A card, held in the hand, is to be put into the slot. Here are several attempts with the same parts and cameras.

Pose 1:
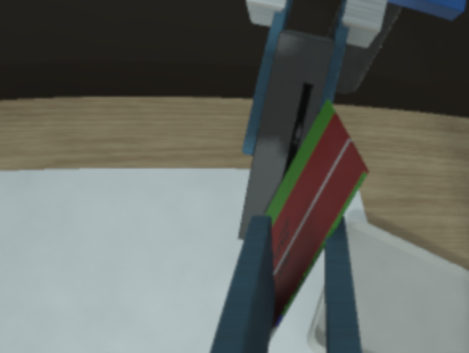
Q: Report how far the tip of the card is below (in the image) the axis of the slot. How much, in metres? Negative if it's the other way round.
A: 0.000
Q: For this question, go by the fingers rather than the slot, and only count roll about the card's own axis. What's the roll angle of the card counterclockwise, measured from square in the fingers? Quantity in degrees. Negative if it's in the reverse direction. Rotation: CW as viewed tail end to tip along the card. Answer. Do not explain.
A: -29
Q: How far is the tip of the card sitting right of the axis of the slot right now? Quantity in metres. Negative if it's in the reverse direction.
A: 0.001
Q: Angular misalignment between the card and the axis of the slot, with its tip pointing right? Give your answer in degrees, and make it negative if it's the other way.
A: -4
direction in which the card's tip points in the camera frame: [-0.09, -0.45, 0.89]

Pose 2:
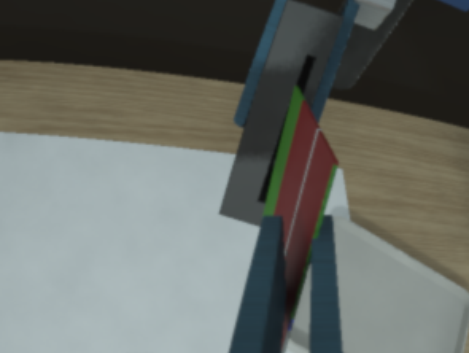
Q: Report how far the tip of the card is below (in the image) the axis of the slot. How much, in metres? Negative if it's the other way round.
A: 0.009
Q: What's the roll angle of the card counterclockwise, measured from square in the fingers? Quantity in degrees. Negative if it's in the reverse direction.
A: -15
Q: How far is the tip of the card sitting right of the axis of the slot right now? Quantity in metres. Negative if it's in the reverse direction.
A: -0.003
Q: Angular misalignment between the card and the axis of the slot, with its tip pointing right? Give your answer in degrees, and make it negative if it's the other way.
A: -7
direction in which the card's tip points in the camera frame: [-0.15, -0.48, 0.86]

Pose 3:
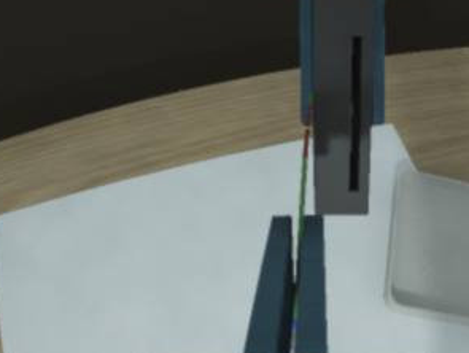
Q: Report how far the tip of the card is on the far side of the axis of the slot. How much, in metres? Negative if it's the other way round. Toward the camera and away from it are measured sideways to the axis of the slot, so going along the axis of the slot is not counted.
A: 0.015
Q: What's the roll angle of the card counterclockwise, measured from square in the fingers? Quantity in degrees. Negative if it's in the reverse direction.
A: -4
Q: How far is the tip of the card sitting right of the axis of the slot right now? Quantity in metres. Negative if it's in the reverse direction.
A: -0.020
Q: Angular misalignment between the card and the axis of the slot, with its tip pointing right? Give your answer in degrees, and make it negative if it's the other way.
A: 1
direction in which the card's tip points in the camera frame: [-0.03, -0.44, 0.90]

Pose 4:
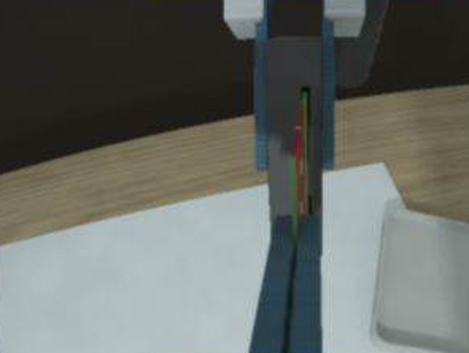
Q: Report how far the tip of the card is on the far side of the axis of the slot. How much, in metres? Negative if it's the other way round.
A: 0.000
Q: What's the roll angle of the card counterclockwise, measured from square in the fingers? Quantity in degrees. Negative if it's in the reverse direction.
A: 0
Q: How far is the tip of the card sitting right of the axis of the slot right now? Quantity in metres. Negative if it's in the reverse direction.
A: 0.000
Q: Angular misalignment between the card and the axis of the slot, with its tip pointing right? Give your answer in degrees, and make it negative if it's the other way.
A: 0
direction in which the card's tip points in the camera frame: [-0.03, -0.44, 0.90]

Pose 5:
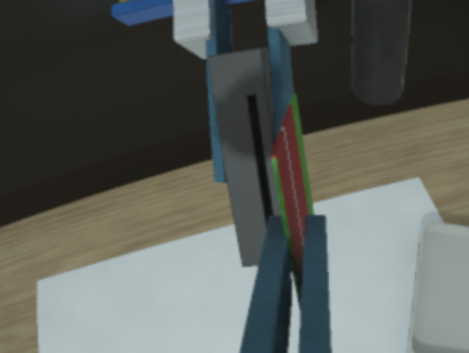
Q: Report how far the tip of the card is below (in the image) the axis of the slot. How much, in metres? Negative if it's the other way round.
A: -0.002
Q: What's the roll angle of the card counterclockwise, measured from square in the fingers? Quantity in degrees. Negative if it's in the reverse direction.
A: 8
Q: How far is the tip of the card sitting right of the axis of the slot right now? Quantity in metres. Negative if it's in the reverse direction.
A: 0.017
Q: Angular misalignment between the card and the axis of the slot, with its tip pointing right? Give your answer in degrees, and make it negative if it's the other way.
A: -7
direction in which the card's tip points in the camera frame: [-0.03, -0.44, 0.90]
